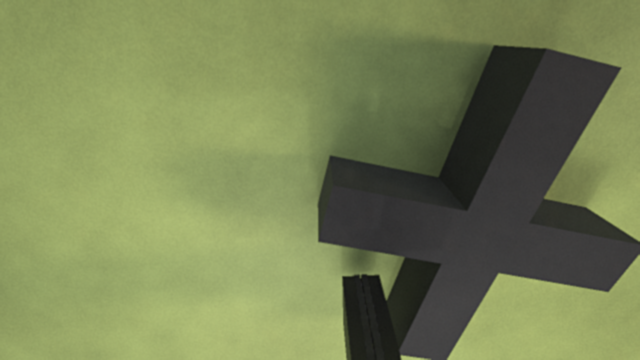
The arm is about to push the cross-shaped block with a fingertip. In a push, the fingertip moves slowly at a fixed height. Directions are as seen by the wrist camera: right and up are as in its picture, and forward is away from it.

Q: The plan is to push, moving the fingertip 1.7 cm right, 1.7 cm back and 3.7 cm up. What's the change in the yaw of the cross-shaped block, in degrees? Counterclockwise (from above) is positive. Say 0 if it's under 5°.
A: -28

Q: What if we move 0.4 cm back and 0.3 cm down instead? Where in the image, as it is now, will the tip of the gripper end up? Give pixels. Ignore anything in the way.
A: (361, 312)
